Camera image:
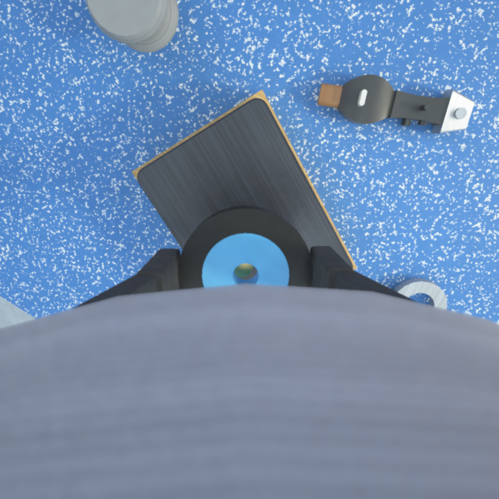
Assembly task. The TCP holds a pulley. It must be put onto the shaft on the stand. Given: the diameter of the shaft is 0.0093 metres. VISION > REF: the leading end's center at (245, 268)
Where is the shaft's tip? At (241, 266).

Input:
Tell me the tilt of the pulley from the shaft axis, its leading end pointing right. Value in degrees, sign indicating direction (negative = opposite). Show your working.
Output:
Leading end at (245, 268)
10 mm back along its center line: (245, 276)
If it were straight, that would be at (245, 276)
The difference has a component of 0.0 px right
At about 2.66 px/mm, that's 0.0 / 2.66 = 0.0 mm
Its tail end leans asin(0.0 / 10) = 0° that way
Answer: 0
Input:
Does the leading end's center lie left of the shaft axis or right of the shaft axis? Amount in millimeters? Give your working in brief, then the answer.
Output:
Leading end at (245, 268), shaft at (241, 266)
Gap along the axis ≈ 4.0 mm
Pushed straight on, it lands at (245, 265)
Its miss has a component of 3.9 px right
Scale that way ≈ 2.41 px/mm
Offset = 3.9 / 2.41 = 1.6 mm
Answer: 1.6 mm right
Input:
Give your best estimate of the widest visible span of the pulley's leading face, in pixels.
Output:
126
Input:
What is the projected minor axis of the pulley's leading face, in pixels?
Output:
120
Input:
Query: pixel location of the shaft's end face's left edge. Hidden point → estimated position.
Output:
(230, 266)
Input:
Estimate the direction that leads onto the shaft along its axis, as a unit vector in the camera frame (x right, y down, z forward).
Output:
[-0.02, -0.25, 0.97]
